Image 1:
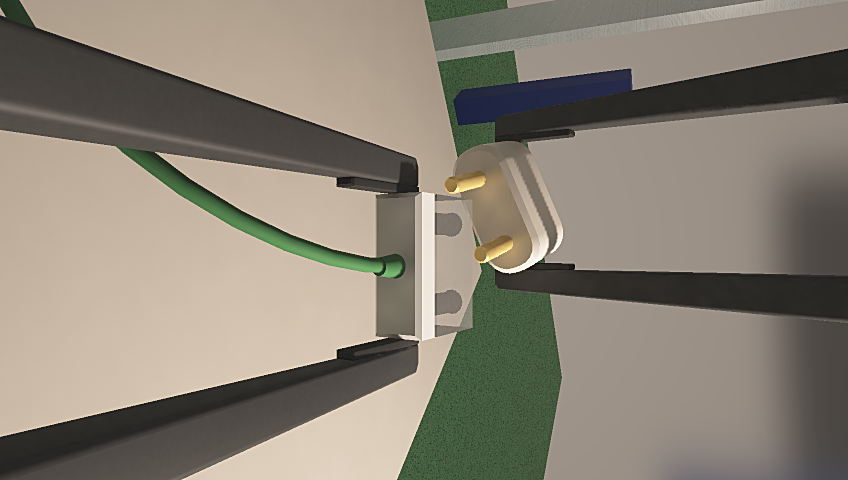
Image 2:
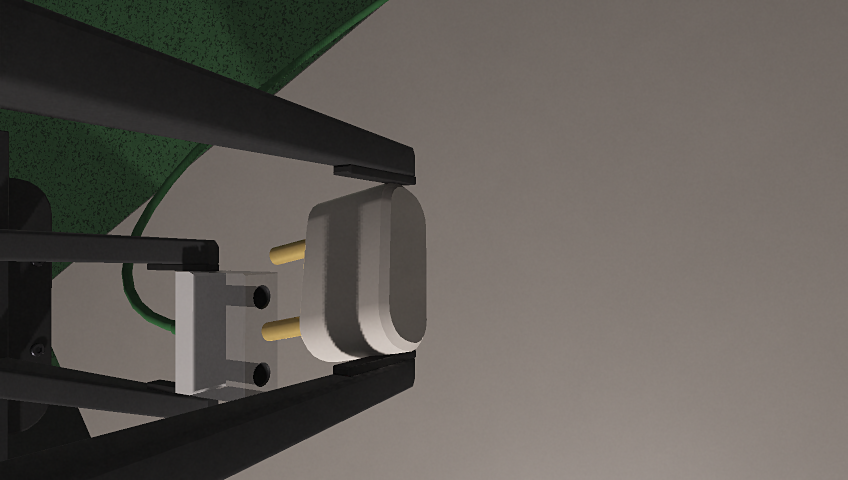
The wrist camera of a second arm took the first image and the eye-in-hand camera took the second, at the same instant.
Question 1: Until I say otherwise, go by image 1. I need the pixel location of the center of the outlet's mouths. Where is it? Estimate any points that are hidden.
(451, 263)

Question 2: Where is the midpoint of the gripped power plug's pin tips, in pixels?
(465, 220)

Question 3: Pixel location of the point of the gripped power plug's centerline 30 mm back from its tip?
(512, 203)

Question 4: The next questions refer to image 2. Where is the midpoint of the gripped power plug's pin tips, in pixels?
(270, 293)

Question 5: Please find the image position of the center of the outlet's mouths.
(261, 335)

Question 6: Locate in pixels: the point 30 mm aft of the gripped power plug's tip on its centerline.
(373, 270)

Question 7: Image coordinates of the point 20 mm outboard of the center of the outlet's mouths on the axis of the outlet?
(327, 341)

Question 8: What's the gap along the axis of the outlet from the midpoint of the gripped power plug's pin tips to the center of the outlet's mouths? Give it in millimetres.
4.4 mm

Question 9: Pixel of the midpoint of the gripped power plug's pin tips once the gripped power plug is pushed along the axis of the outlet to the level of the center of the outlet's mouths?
(257, 292)

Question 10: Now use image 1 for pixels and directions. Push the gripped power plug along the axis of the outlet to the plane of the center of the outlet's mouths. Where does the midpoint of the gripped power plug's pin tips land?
(457, 219)

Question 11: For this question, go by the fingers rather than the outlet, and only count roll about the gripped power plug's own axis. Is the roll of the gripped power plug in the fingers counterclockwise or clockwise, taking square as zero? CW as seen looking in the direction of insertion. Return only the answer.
clockwise

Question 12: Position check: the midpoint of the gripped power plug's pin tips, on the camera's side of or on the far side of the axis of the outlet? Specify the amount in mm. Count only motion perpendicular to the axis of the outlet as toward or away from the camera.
camera's side, 1.5 mm

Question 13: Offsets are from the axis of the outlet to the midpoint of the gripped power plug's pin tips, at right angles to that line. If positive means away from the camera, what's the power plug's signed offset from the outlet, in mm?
-1.5 mm

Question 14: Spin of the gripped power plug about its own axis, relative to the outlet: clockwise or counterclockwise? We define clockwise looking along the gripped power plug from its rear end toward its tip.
clockwise

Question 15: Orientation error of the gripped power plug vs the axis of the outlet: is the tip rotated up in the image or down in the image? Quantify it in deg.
down, 11.6°

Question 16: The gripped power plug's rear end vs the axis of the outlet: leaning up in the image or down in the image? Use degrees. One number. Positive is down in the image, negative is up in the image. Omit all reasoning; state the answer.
-11.6
